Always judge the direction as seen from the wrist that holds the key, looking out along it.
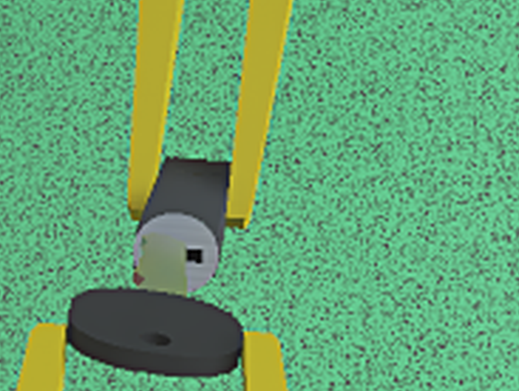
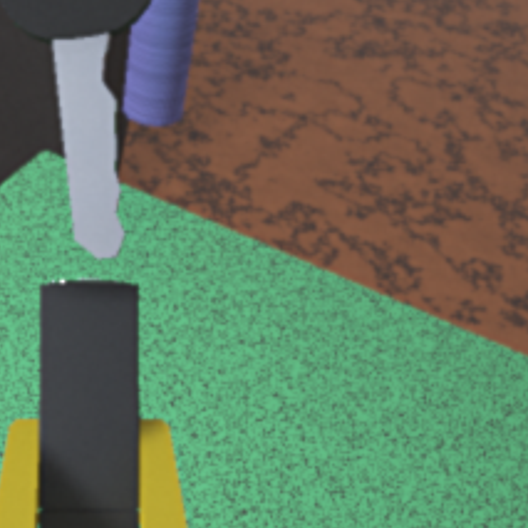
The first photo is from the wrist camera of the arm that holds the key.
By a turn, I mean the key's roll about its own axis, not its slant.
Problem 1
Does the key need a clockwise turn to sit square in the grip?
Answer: no
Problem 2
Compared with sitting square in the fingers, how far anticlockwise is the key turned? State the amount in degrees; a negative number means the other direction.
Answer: -7
